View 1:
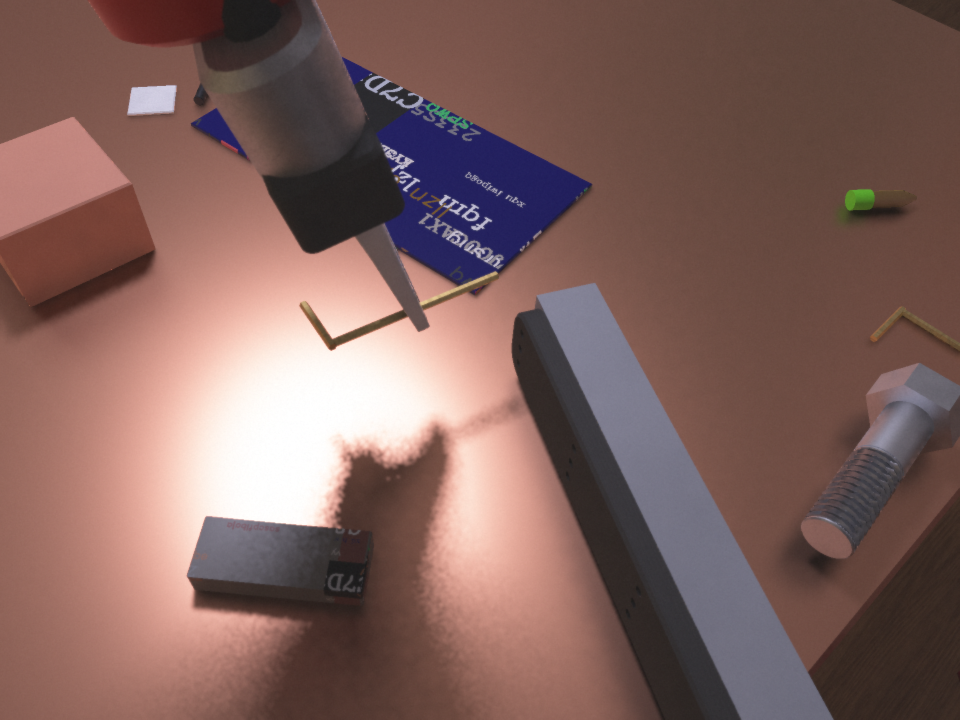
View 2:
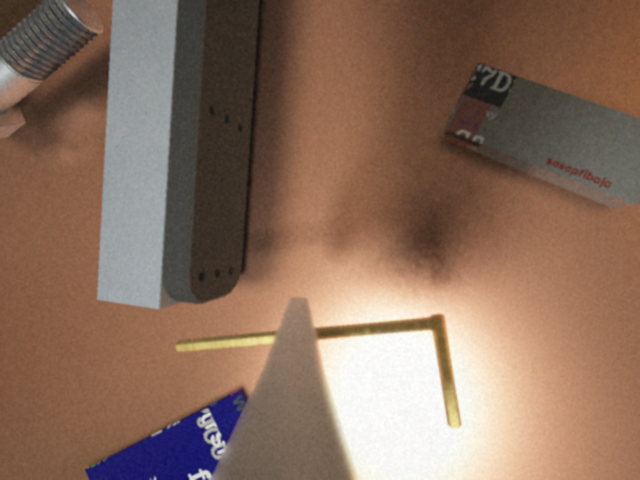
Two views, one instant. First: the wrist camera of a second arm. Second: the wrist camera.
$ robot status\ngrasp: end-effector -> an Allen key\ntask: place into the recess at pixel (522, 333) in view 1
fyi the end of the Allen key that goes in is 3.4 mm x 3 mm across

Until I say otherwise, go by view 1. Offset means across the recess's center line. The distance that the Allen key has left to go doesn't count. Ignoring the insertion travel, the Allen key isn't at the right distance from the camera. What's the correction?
Move it farther from the camera.
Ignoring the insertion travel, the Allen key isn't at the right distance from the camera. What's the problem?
It's too close to the camera.
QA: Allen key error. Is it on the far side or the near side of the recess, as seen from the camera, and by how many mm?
Near side, 2 mm
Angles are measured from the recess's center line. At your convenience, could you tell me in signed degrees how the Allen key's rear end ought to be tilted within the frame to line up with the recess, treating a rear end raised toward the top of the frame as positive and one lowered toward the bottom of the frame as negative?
+10.2°
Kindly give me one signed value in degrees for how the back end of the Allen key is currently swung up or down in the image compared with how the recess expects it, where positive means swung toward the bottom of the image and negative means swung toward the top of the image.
+10.2°
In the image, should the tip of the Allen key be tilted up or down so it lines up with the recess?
down
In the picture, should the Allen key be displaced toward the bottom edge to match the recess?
Yes
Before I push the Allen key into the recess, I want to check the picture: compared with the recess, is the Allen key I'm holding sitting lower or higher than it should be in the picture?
higher
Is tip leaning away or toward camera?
away
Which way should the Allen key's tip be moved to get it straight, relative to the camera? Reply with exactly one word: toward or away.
toward
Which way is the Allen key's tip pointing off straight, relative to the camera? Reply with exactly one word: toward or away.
away
